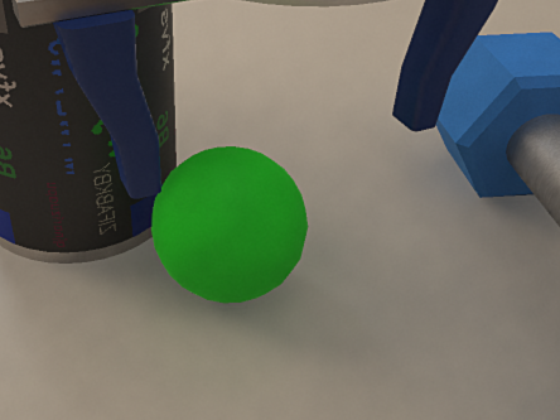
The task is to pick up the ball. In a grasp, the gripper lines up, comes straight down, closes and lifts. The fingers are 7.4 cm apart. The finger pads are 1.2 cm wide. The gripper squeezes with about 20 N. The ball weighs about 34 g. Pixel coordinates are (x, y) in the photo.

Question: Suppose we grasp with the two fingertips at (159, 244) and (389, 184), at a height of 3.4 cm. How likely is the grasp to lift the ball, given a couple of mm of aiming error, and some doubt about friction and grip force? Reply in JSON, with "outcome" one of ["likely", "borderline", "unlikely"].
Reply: {"outcome": "borderline"}
